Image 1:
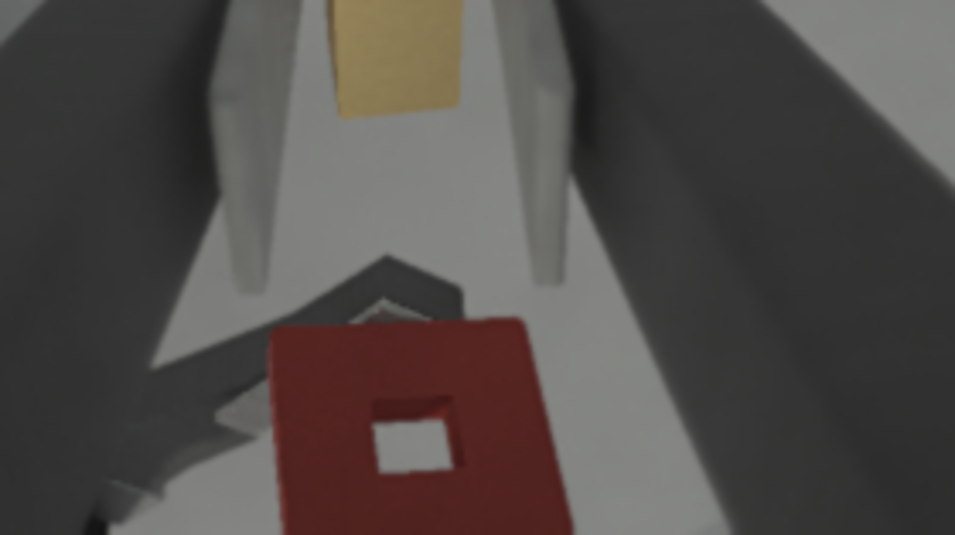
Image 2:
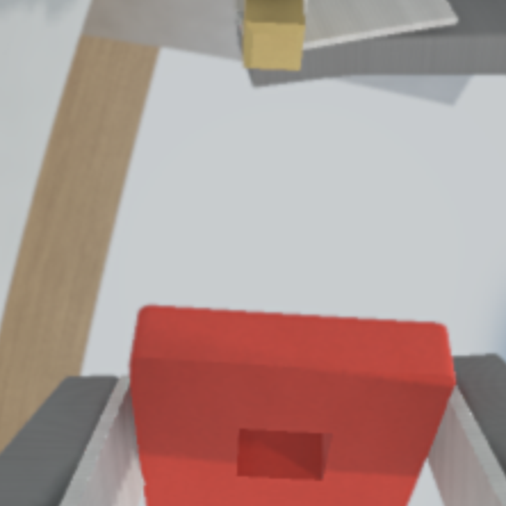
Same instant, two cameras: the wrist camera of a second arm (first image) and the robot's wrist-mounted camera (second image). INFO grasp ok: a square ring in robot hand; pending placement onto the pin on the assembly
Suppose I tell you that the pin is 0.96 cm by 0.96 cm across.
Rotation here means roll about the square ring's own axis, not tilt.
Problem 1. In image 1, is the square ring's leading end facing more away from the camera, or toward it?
toward
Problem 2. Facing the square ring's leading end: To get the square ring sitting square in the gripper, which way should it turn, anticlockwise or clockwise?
clockwise
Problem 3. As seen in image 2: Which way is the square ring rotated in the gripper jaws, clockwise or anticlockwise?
clockwise
